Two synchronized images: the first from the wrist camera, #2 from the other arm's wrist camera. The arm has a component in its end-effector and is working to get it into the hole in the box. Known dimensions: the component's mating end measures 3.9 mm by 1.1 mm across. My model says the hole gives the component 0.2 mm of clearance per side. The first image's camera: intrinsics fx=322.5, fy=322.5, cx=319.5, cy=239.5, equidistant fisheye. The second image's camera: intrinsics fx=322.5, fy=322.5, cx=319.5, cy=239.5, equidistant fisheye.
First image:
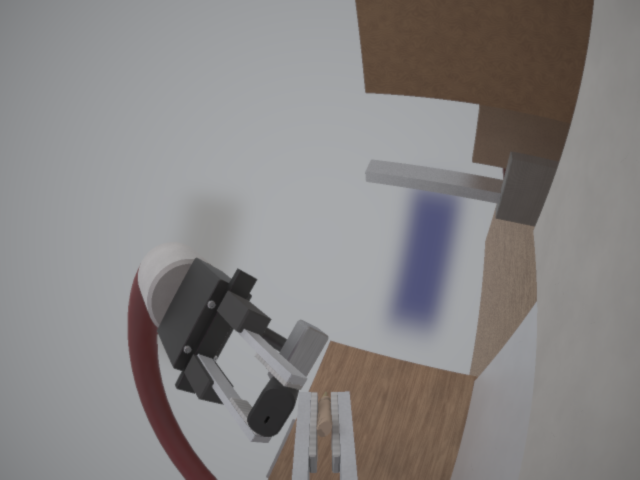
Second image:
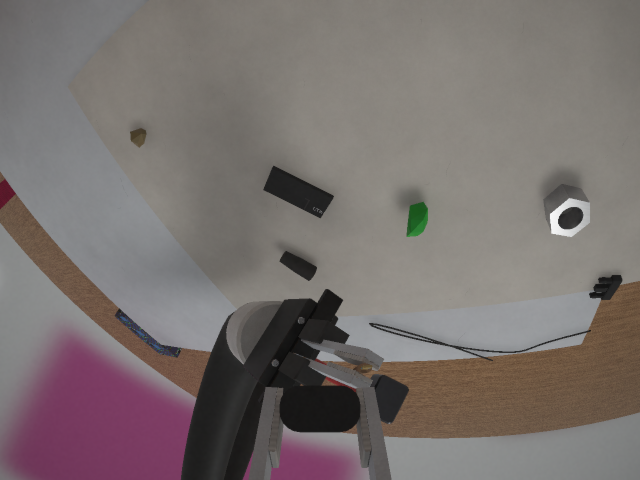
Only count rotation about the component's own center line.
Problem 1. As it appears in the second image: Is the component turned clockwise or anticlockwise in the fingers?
Anticlockwise

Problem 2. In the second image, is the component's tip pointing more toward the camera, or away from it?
Toward

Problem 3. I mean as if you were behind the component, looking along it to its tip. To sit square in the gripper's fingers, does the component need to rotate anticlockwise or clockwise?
Anticlockwise

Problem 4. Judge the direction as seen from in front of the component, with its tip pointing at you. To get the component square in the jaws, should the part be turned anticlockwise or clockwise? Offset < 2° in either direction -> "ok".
Clockwise

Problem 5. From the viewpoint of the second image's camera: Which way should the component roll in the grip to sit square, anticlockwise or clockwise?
Clockwise
